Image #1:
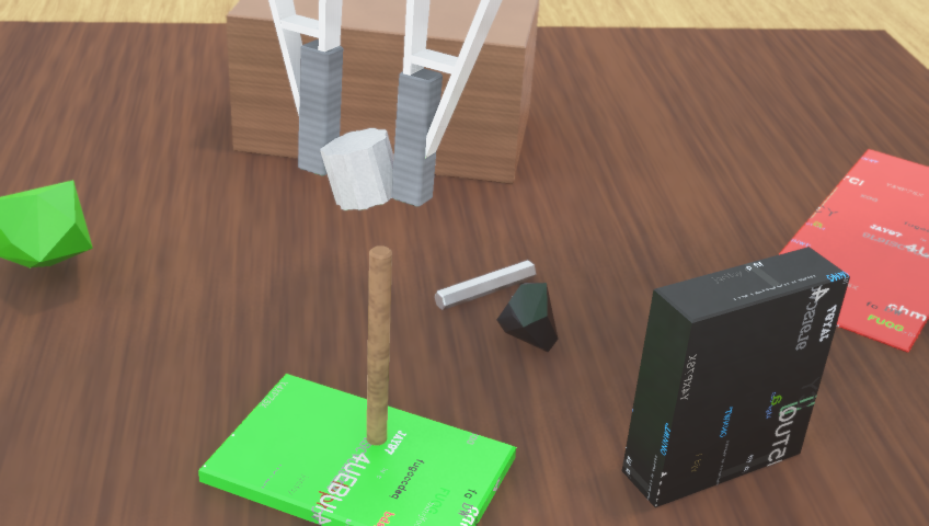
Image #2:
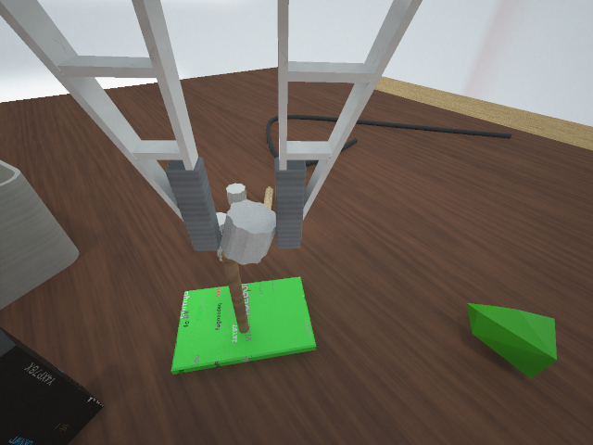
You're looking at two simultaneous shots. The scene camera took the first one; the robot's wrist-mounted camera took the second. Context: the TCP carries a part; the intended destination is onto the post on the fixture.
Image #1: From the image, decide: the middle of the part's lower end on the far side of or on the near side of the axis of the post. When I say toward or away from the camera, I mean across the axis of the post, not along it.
far side

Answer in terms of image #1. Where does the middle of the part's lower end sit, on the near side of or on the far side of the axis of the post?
far side

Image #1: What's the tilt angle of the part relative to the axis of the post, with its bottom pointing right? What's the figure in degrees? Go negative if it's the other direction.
16

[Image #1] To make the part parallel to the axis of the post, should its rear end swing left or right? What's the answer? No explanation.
right

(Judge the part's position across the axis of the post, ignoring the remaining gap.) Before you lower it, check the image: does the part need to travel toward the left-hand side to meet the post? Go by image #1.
No

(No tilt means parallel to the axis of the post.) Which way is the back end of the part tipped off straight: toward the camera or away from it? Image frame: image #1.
The back end is tipped away from the camera.

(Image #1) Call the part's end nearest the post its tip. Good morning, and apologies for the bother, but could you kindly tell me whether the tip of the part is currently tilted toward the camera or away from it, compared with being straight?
Toward
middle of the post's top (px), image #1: (380, 250)
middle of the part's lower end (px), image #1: (369, 196)
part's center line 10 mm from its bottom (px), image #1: (359, 161)
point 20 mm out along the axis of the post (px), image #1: (382, 182)
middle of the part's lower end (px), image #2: (243, 247)
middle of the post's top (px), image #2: (228, 252)
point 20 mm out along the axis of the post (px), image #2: (220, 215)
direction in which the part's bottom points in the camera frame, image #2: [-0.34, 0.75, 0.57]
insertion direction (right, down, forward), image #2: [-0.03, 0.77, 0.64]
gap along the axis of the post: 10.1 mm
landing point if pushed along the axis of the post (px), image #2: (246, 264)
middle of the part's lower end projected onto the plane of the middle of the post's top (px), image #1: (369, 229)
